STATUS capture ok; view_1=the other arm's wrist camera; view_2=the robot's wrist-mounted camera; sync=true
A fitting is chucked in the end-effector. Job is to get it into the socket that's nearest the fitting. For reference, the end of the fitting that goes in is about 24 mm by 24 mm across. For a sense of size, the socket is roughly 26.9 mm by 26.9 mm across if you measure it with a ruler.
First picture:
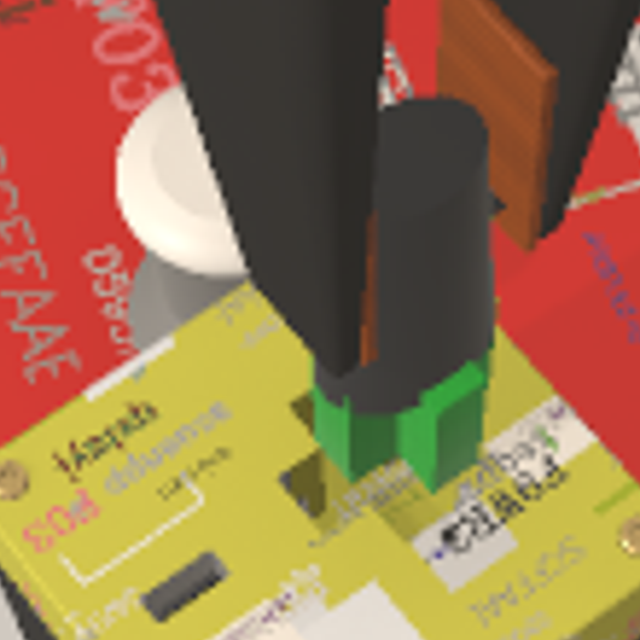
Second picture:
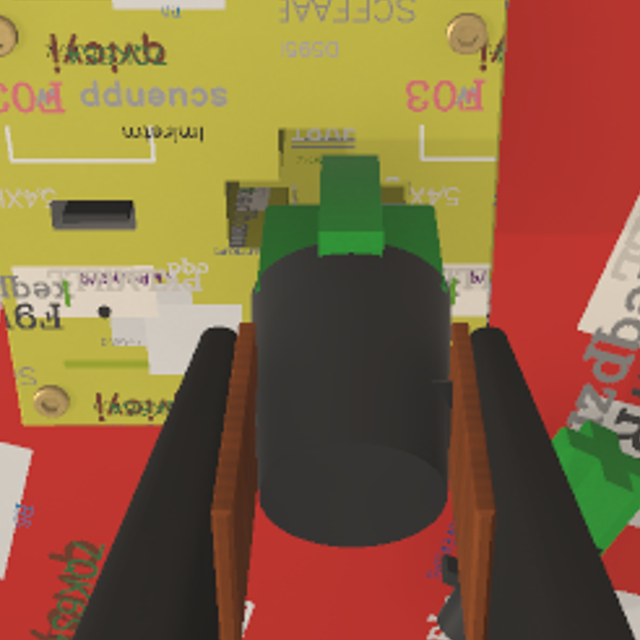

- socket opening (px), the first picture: (376, 452)
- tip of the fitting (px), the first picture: (402, 418)
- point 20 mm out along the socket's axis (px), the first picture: (375, 383)
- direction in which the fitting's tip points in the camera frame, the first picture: [-0.01, 0.30, 0.95]
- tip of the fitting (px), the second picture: (350, 228)
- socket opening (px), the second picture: (318, 214)
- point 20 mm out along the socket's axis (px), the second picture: (315, 280)
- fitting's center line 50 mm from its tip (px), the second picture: (352, 431)
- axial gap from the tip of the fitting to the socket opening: 5 mm
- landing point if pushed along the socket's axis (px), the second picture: (350, 214)
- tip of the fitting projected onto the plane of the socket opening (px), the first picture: (402, 433)
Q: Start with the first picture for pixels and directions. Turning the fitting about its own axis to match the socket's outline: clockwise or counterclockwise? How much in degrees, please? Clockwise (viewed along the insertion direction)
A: 0°
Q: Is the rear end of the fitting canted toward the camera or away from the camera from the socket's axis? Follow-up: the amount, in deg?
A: 0°
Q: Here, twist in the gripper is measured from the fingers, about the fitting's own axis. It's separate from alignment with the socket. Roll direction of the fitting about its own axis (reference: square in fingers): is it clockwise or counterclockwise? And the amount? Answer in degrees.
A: 0°
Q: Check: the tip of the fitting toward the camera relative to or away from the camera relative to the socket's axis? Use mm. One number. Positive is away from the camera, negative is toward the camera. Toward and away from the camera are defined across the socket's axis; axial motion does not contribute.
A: 3
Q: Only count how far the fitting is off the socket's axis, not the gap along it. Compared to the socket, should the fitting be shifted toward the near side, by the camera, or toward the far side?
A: Toward the near side, 3 mm.
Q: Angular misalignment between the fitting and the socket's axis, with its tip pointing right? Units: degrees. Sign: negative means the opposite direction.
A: 0
